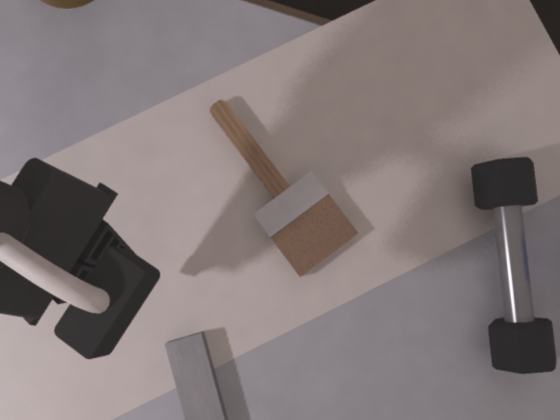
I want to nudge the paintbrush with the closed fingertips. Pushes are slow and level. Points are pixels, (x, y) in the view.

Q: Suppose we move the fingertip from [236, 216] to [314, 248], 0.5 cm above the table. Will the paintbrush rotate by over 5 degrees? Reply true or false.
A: true

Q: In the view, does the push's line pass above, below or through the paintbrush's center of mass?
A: Below it

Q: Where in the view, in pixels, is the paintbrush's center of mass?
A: [286, 198]
